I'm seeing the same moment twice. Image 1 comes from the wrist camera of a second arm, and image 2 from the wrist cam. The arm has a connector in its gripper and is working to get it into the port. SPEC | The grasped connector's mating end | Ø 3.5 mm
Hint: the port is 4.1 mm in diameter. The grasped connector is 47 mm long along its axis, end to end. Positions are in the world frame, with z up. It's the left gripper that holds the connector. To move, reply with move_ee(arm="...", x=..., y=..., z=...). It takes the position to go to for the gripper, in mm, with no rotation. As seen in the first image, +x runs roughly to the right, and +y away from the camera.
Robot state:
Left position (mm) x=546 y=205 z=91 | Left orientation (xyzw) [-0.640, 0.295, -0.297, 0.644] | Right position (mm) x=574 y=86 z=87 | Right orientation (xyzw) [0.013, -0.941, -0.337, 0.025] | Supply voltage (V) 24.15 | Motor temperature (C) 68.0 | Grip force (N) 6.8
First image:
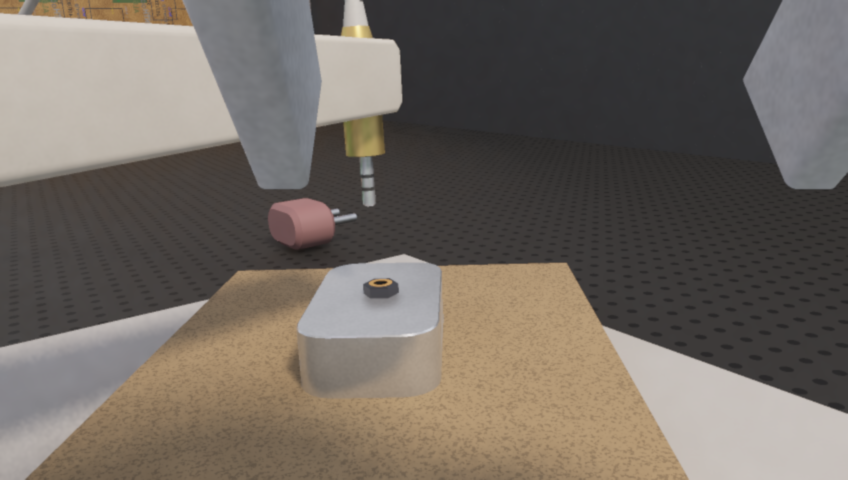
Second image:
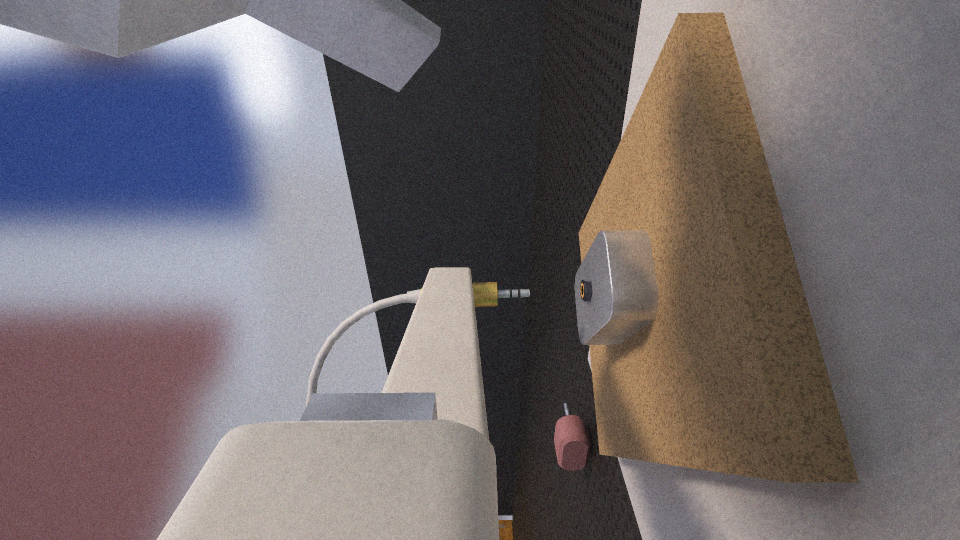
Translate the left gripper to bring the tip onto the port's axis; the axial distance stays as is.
move_ee(arm="left", x=548, y=207, z=91)
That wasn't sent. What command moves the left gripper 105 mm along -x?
move_ee(arm="left", x=441, y=205, z=91)
